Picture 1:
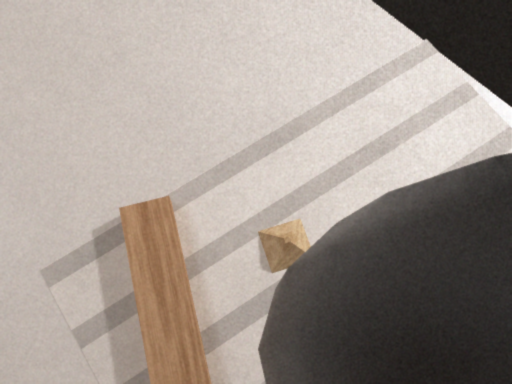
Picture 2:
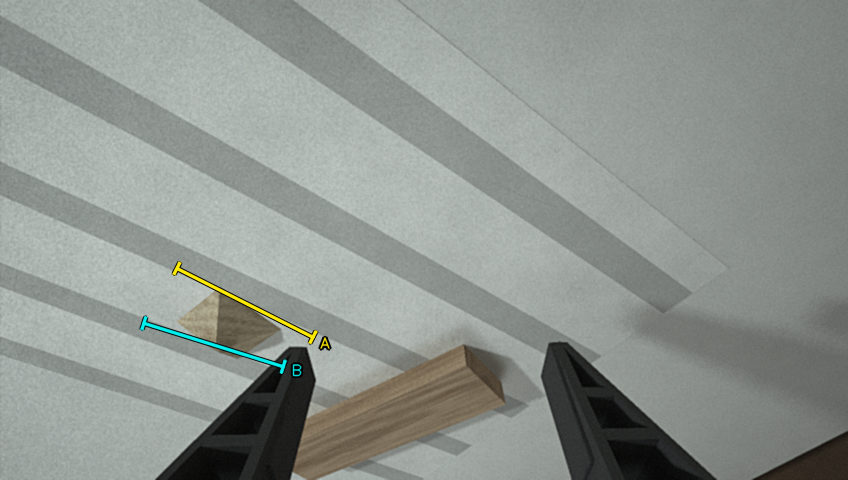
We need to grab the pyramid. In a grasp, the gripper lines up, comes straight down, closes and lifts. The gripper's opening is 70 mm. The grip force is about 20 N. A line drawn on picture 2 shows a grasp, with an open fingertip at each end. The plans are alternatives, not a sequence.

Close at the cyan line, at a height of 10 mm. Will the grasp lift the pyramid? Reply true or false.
false

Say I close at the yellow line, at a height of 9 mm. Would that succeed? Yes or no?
No

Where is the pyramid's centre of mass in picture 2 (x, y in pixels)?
(225, 331)
